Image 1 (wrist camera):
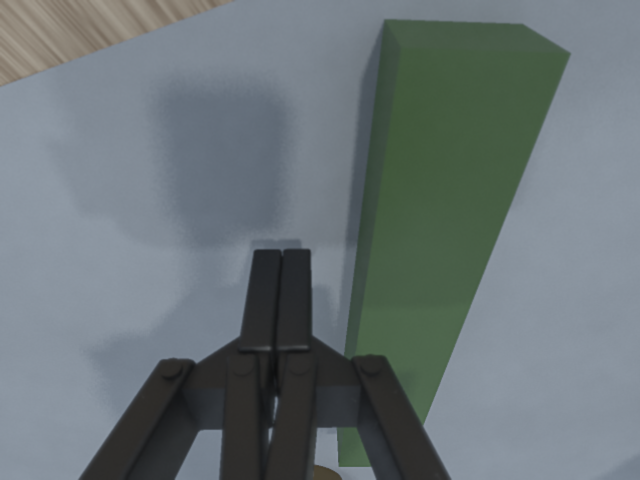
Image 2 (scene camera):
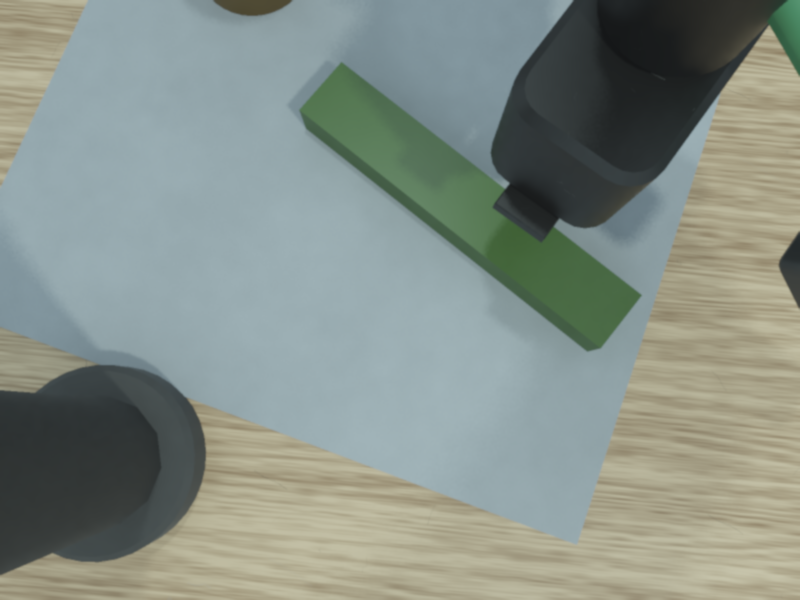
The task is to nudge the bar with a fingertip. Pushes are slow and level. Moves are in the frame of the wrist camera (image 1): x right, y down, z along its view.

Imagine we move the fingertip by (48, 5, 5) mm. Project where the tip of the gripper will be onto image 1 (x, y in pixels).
(437, 289)

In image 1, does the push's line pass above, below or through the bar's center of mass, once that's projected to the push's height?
Above it

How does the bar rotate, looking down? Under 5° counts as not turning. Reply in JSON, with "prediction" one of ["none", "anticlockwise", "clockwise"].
{"prediction": "clockwise"}
